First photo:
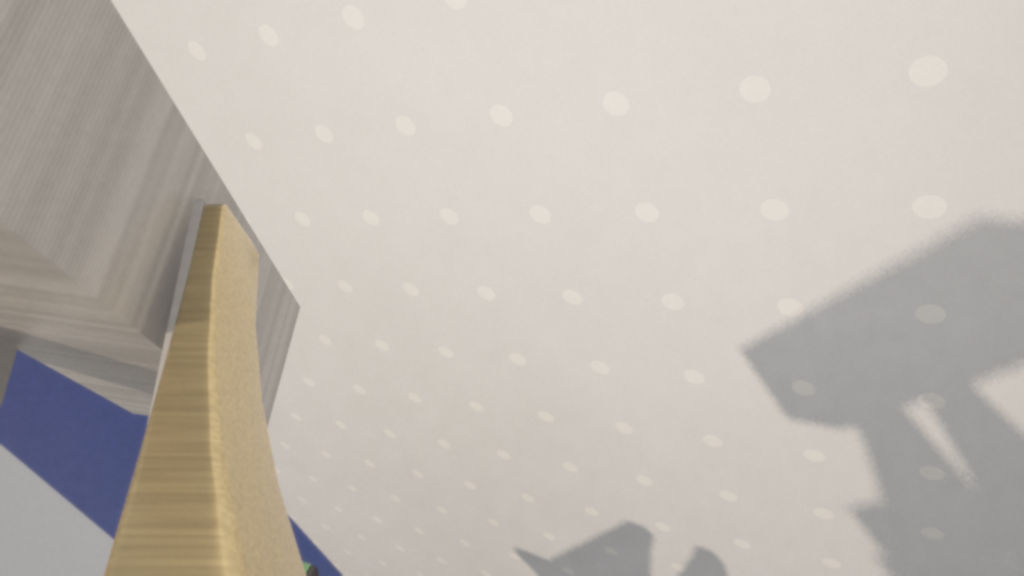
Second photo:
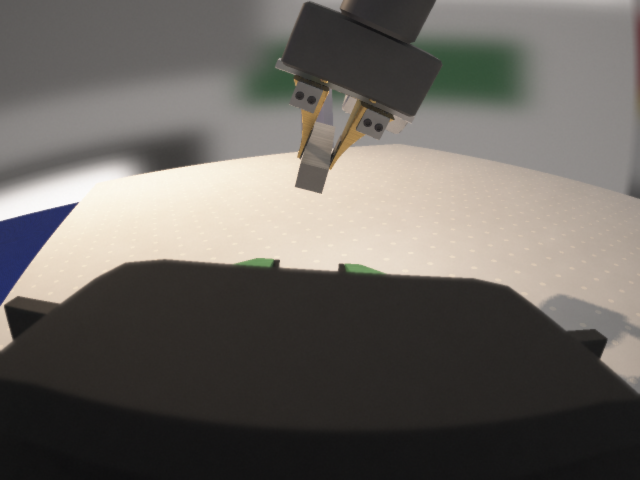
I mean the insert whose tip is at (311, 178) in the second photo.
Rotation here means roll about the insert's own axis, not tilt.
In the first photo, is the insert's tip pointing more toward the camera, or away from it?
Away
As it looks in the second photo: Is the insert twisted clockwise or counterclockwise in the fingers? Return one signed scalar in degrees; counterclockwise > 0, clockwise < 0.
8
